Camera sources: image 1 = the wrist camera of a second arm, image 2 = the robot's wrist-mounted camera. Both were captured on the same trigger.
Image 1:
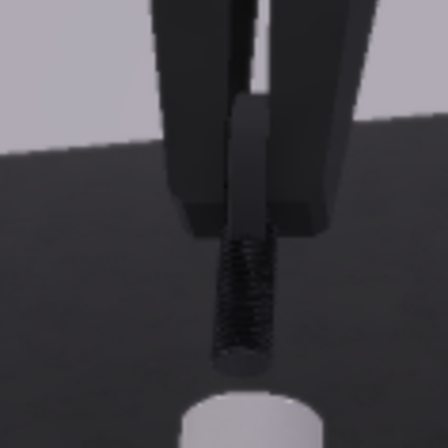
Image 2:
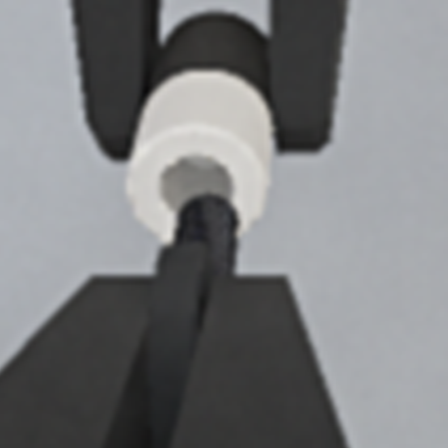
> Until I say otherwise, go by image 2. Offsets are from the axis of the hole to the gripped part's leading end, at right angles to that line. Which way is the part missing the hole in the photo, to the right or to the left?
It's missing it to the right.

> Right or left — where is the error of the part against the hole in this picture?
Right

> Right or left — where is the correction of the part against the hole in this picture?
Left
